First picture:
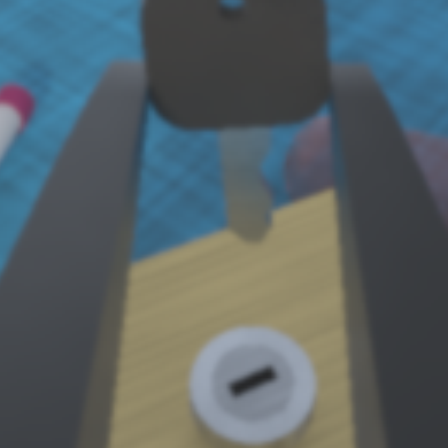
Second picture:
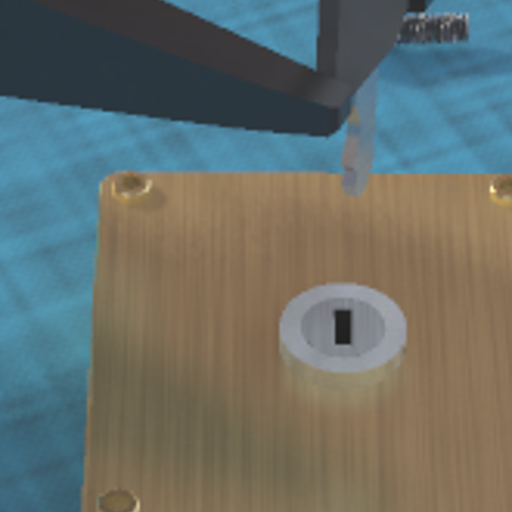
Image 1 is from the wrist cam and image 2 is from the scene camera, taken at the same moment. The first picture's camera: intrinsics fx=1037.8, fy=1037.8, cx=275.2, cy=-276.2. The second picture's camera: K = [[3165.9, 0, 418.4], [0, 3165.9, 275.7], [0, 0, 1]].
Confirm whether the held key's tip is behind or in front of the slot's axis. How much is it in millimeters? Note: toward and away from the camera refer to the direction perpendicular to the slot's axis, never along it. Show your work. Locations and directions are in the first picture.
The first picture: tip at (254, 236), slot at (252, 381)
The second picture: tip at (355, 192), slot at (343, 327)
Let g be the gap along the axis, d the offset away from the first picture's camera, and s the offset to the right in the first picture
s ≈ -0.5 mm
In the first picture it looks 18.8 mm out along the axis: 0.62 g + 0.78 d = 18.8
In the second picture it looks 20.7 mm out along the axis: 0.71 g - 0.3 d - 0.64 s = 20.7
Solving: g = 29.1 mm, d = 1.0 mm
=> 1.0 mm behind
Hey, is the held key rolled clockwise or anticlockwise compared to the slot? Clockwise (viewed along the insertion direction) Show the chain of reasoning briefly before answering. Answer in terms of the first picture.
Across its tip, its midline runs from (247, 237) to (261, 236)
Matched to the slot, that would run from (247, 239) to (260, 233)
So it's rolled about 26° clockwise
=> clockwise
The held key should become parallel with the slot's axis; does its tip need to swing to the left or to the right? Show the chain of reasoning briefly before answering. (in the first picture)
Tip at (254, 236)
30 mm back along its center line: (239, 78)
If it were straight, that would be at (259, 73)
The difference has a component of 19.6 px to the left
At about 6.96 px/mm, that's 19.6 / 6.96 = 2.8 mm
Its top leans asin(2.8 / 30) = 5° that way, so its tip points to the right
=> left
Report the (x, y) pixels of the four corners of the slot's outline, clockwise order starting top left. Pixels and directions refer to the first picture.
(226, 384), (271, 364), (278, 378), (233, 399)
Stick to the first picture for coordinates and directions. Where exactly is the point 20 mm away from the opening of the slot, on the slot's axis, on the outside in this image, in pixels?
(256, 286)
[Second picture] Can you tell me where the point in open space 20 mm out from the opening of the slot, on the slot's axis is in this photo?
(346, 235)
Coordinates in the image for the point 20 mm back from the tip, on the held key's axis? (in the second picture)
(360, 84)
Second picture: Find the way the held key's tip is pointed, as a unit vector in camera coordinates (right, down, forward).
[-0.06, 0.79, 0.62]
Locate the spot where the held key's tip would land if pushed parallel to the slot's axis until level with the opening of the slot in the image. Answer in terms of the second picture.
(349, 327)
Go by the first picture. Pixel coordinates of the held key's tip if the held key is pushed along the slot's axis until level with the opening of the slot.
(249, 376)
